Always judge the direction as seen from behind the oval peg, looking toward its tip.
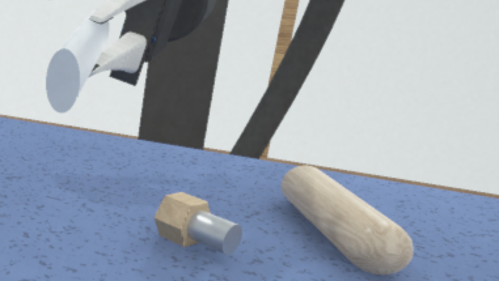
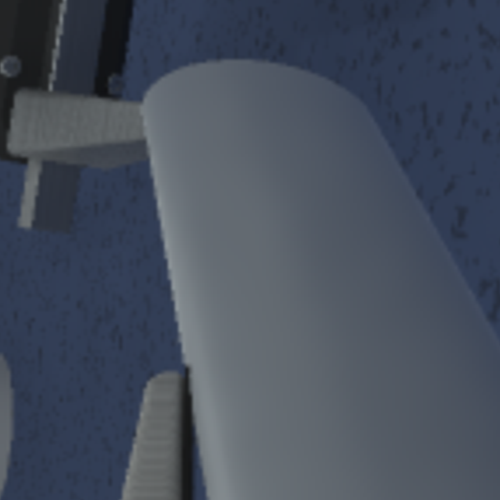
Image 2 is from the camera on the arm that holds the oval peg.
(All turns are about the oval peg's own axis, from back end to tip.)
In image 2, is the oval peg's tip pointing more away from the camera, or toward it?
Away
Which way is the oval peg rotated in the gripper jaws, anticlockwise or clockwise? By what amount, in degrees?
Clockwise, 11°
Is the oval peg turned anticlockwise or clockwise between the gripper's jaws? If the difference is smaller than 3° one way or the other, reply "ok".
Clockwise
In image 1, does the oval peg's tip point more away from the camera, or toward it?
Toward
